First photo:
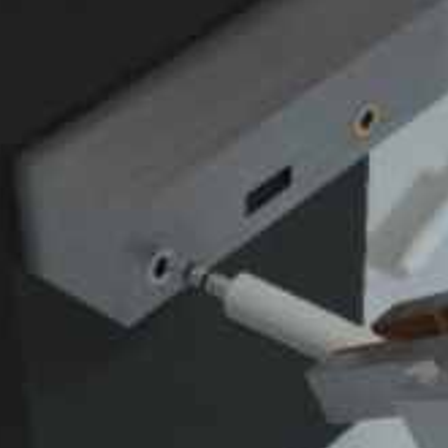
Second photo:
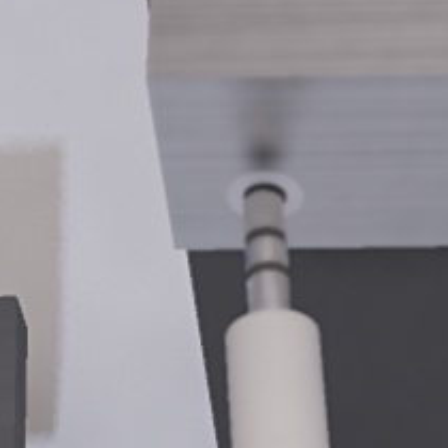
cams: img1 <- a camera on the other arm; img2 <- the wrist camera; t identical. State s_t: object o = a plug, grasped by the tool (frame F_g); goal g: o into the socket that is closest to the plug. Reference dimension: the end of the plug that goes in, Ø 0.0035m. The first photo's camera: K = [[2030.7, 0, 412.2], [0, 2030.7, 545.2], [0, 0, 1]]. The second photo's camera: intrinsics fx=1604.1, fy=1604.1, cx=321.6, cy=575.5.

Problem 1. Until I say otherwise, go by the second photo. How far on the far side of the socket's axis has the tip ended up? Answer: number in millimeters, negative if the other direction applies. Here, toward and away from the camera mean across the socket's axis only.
-2.2
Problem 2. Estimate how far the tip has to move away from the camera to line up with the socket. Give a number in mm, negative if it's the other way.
+2.2
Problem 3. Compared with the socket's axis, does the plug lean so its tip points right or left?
left
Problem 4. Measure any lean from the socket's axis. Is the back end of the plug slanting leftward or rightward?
It slants rightward.
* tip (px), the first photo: (169, 262)
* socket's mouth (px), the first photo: (161, 267)
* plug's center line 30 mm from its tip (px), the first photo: (317, 332)
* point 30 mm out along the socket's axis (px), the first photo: (299, 344)
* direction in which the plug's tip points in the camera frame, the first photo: [-0.83, -0.43, 0.35]
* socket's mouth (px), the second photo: (265, 196)
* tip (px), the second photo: (262, 199)
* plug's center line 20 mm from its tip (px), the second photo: (276, 398)
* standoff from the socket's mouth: 2.1 mm
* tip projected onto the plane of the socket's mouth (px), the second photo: (262, 179)
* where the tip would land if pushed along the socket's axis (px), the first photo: (160, 256)
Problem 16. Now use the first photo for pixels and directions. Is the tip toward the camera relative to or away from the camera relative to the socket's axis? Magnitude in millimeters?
toward, 1.8 mm
